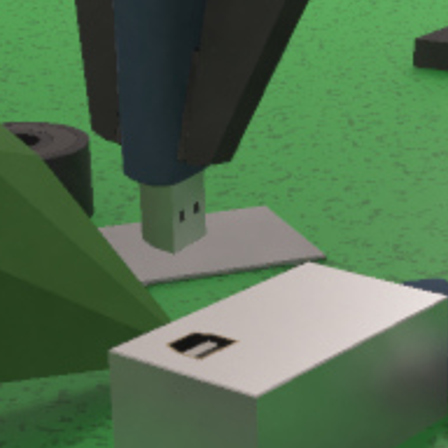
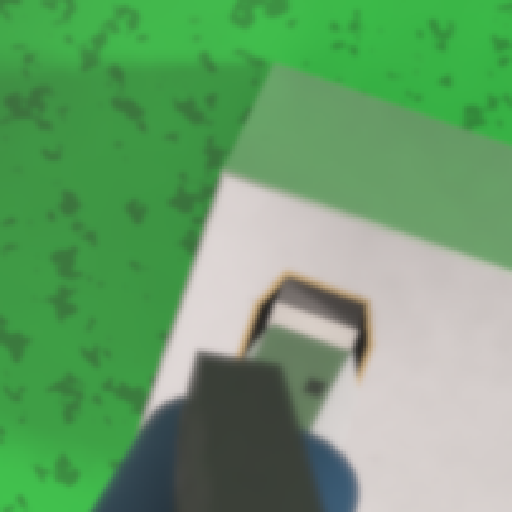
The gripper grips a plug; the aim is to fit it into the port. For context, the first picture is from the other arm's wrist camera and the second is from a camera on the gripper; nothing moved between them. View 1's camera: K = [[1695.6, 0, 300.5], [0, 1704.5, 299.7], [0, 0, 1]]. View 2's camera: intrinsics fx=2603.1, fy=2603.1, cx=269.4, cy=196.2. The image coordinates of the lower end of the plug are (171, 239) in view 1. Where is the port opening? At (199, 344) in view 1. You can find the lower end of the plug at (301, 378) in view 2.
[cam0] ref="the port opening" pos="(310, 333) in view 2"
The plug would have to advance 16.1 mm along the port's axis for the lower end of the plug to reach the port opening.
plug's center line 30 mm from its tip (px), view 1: (164, 54)
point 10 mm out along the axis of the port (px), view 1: (197, 284)
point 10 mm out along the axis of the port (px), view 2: (287, 398)
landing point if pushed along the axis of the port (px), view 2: (337, 275)
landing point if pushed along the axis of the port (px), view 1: (176, 336)

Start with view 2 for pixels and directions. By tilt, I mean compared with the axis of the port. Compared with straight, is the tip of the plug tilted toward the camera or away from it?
The tip is tilted 5° toward the camera.

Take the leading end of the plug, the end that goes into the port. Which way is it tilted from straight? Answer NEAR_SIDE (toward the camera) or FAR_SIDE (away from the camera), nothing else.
NEAR_SIDE

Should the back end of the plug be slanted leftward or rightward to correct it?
It should be slanted rightward.

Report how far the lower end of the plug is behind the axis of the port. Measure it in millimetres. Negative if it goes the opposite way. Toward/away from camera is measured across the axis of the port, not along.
-5.3

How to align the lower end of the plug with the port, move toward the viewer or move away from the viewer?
away

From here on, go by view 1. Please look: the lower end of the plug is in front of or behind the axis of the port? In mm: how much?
behind, 3.9 mm

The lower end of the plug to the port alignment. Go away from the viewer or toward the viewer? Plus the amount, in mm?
toward, 3.9 mm
